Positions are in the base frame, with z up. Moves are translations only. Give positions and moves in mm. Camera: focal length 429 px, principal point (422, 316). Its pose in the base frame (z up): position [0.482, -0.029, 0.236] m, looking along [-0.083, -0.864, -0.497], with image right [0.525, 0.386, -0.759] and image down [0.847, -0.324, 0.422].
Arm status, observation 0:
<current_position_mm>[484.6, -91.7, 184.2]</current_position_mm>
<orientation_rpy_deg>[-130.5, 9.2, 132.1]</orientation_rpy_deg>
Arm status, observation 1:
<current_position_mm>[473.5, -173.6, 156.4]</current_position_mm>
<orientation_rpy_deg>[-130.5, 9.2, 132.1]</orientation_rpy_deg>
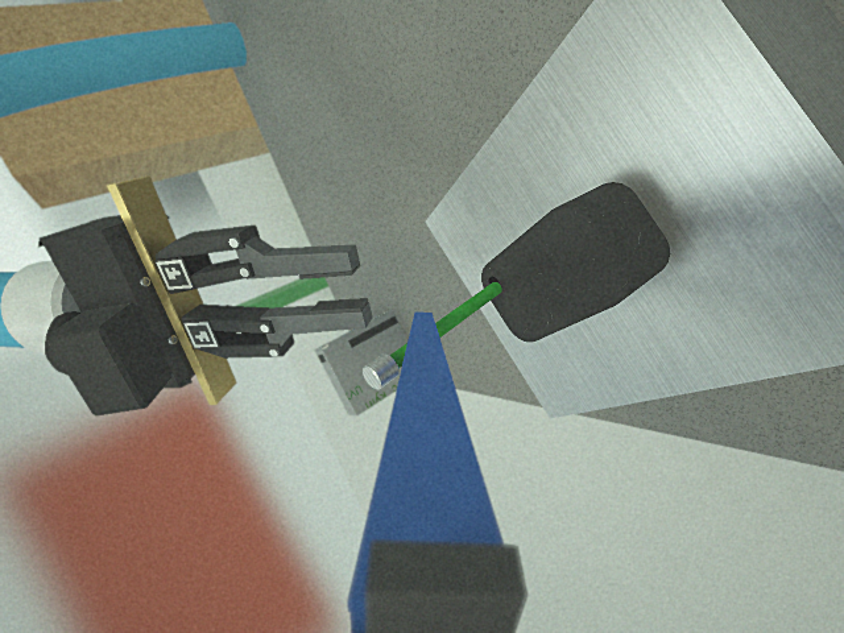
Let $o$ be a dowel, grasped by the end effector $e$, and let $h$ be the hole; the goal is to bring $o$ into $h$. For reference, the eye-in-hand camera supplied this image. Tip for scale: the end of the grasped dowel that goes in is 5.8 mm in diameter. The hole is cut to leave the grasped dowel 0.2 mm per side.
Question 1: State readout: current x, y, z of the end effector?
[473.5, -173.6, 156.4]

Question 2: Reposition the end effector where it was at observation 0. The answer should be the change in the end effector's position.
[11.1, 81.9, 27.8]
